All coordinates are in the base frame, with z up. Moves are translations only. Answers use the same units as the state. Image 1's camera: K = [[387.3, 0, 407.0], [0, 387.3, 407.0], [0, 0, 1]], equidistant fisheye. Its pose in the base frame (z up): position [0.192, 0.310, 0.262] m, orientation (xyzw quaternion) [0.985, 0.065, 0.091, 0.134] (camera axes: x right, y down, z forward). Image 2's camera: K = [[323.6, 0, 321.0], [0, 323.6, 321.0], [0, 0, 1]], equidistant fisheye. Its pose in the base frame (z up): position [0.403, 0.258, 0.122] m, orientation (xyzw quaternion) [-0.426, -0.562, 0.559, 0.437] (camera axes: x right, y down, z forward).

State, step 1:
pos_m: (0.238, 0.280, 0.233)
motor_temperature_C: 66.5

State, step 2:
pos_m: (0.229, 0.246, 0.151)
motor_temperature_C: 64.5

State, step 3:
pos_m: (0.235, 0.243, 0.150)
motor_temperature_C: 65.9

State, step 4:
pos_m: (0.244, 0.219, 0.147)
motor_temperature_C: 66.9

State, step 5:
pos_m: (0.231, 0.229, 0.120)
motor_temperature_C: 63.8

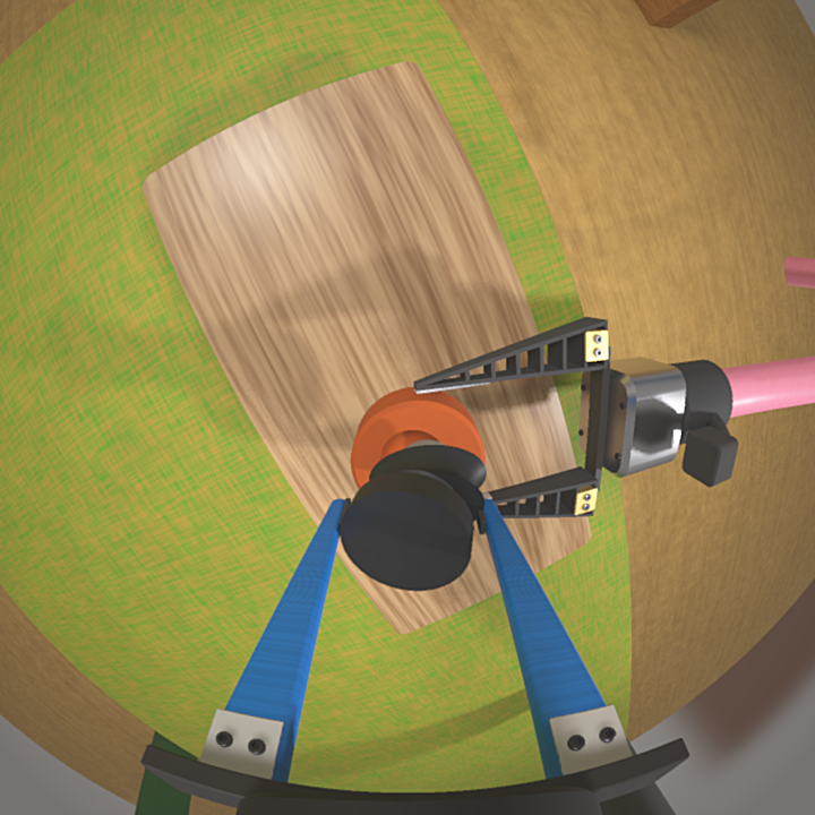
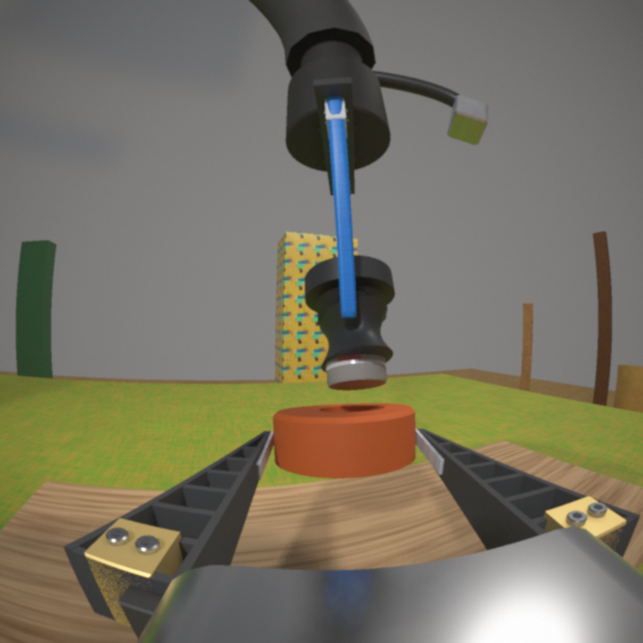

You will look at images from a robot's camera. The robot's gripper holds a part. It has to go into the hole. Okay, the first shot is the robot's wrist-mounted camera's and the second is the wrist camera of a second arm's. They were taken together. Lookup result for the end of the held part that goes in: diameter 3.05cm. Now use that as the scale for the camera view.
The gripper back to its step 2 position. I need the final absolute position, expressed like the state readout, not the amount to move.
(0.229, 0.246, 0.151)
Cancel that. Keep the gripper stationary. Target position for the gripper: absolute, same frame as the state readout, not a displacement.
(0.231, 0.229, 0.120)
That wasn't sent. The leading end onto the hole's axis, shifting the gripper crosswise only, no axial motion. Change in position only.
(-0.007, -0.004, -0.002)
